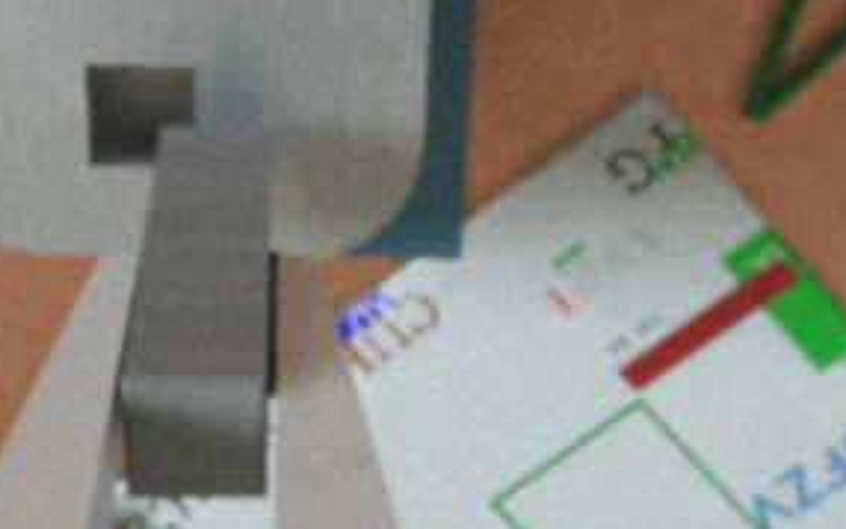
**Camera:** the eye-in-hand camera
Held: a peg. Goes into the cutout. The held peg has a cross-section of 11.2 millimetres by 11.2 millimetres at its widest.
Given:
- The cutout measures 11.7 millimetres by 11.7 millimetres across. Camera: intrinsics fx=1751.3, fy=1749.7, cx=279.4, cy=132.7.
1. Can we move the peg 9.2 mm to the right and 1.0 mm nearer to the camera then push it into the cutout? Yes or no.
No. That move goes the wrong way. Swing the peg's rear end 2.7° to the left, pivoting on its tip. Move the peg 9.2 mm to the left and 1.0 mm nearer to the camera. Then slide it straight in.
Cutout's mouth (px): [141, 116]
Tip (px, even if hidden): [217, 172]
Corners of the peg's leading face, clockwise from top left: [167, 127], [265, 127], [266, 216], [169, 216]
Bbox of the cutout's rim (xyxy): [85, 63, 196, 168]
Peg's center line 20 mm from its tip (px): [209, 263]
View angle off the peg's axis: 25.3°
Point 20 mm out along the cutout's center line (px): [116, 195]
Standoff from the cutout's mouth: 7.0 mm
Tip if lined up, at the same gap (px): [133, 142]
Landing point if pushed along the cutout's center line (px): [222, 145]
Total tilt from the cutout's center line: 2.8°
